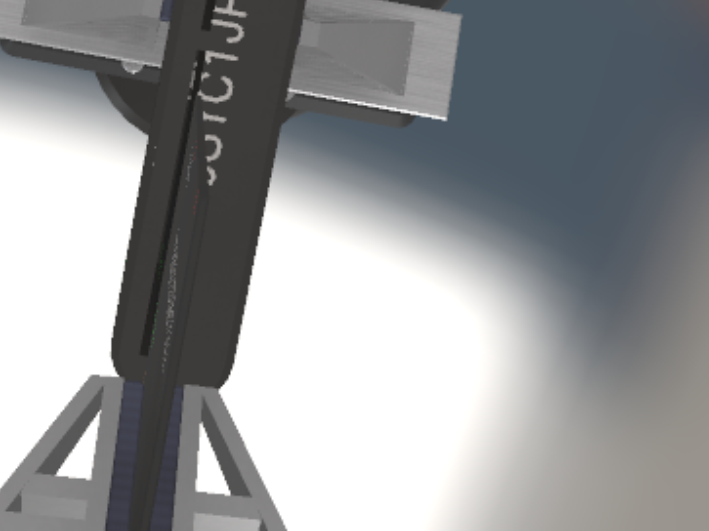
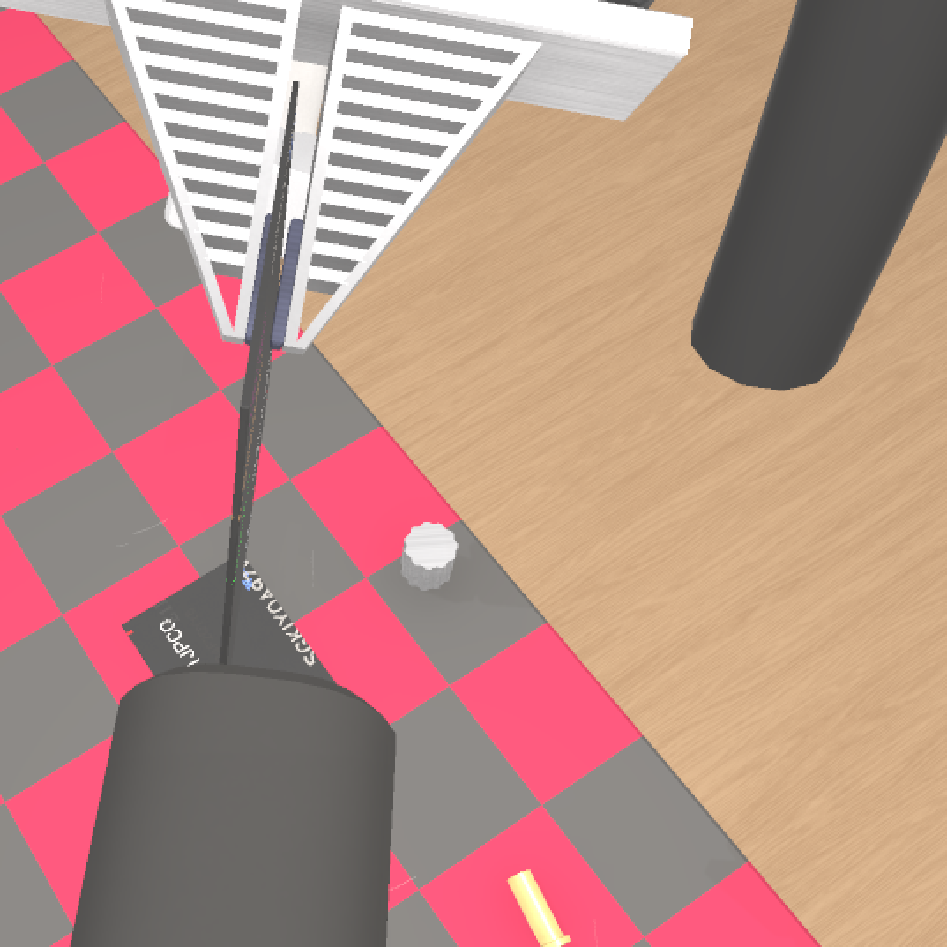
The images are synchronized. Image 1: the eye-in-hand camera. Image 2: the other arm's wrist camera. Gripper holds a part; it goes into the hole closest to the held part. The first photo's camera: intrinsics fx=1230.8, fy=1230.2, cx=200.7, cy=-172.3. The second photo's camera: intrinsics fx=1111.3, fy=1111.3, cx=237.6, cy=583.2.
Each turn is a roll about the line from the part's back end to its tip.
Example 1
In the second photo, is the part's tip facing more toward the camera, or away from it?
Toward

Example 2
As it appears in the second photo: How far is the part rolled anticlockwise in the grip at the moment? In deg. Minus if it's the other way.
+4

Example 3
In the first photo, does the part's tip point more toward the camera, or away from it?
Away

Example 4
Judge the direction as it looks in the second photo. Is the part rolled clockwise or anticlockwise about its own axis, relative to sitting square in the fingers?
Anticlockwise

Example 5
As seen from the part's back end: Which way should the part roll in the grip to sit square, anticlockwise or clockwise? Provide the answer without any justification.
Anticlockwise
